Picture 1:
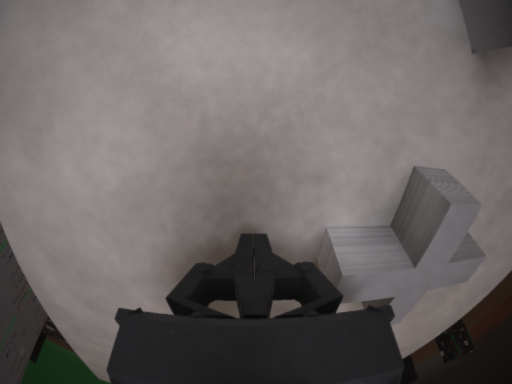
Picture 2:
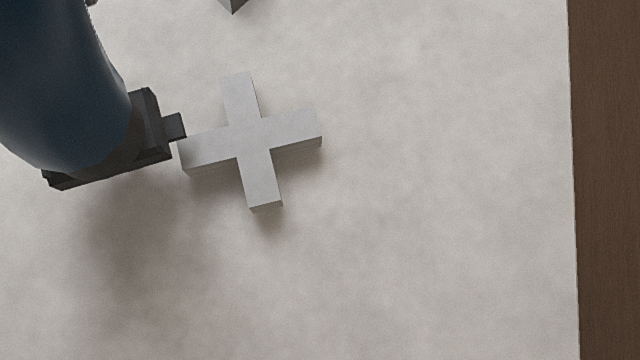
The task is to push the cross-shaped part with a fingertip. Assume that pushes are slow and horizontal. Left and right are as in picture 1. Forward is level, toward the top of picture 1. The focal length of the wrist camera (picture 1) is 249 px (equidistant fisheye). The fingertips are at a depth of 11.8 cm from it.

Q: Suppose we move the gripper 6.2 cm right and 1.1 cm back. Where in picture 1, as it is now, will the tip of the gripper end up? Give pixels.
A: (367, 255)

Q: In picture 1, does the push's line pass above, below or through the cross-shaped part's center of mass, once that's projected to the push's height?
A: Through it

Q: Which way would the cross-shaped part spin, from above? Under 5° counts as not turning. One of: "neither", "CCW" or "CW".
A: neither

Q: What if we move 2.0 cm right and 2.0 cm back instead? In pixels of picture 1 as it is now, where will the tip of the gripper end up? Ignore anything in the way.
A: (290, 270)

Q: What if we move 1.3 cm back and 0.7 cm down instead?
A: (253, 253)

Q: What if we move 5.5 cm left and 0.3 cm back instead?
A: (147, 247)

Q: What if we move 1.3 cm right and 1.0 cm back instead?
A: (280, 259)

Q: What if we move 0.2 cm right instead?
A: (257, 246)

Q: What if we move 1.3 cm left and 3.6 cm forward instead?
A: (221, 182)
